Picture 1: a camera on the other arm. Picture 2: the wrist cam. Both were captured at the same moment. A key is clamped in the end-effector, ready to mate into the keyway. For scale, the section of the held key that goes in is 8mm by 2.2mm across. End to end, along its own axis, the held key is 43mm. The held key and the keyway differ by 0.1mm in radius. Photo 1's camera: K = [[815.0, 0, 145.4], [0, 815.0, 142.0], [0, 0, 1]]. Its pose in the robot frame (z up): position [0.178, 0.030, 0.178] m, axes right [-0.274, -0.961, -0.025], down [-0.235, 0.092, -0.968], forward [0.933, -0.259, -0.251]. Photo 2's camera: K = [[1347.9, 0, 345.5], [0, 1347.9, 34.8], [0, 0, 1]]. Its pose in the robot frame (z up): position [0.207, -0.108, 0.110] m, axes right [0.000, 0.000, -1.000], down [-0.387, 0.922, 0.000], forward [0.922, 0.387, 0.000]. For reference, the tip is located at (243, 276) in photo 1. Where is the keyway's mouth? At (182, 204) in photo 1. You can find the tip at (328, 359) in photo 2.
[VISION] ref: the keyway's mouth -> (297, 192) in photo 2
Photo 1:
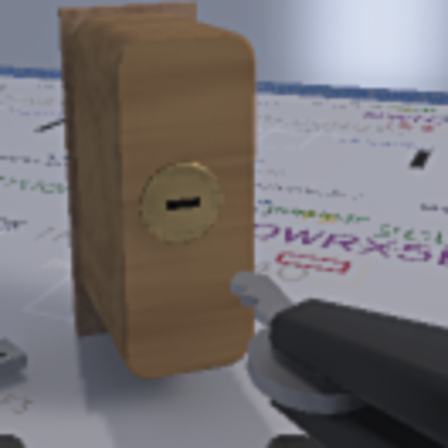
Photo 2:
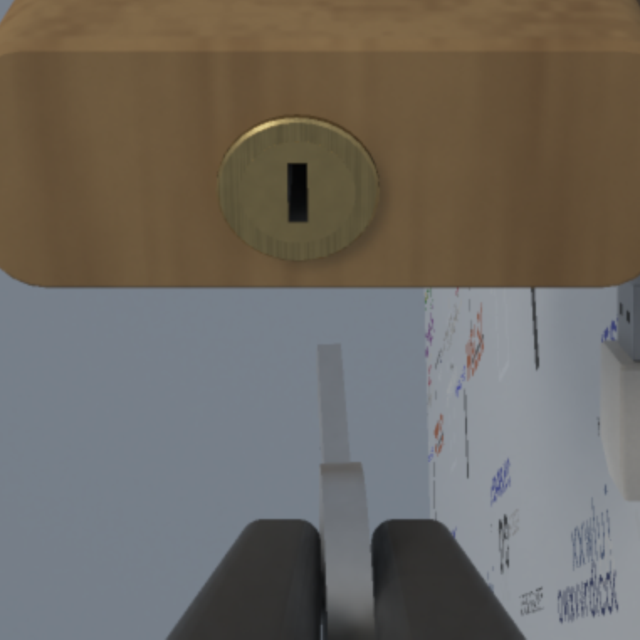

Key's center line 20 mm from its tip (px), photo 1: (286, 327)
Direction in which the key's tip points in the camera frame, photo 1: [-0.26, -0.29, 0.92]
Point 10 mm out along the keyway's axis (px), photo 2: (294, 236)
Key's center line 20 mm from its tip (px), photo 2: (337, 506)
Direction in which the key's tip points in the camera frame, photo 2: [-0.05, -0.40, 0.92]
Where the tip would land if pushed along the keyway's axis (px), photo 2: (331, 186)
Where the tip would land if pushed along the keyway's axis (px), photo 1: (186, 220)
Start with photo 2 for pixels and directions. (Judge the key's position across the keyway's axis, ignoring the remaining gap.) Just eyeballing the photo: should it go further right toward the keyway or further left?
It should go further left.
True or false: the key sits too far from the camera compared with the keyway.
False
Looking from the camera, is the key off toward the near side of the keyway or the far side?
Near side
